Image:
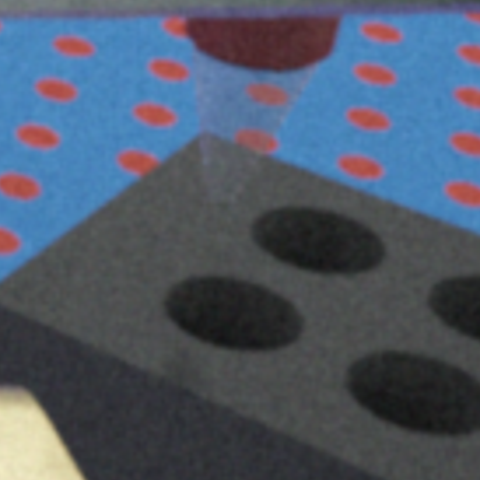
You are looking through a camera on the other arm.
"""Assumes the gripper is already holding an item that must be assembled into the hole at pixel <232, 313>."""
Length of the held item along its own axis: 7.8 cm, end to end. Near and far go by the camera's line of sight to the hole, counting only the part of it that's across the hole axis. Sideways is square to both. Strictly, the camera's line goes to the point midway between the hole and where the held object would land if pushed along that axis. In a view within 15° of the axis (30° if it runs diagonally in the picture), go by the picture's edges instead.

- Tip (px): (219, 198)
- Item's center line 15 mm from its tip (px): (253, 59)
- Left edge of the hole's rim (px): (163, 297)
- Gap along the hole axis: 8.1 mm
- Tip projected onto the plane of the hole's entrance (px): (201, 266)
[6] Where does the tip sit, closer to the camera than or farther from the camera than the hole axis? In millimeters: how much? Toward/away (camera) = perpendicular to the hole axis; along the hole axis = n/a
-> Farther, 7.2 mm
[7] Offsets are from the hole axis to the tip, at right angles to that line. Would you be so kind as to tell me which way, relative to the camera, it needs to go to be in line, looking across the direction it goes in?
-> Toward the camera
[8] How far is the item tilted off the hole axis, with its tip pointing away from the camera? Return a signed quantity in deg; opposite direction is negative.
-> -3
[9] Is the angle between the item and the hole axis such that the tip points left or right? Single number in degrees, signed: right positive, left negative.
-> 1
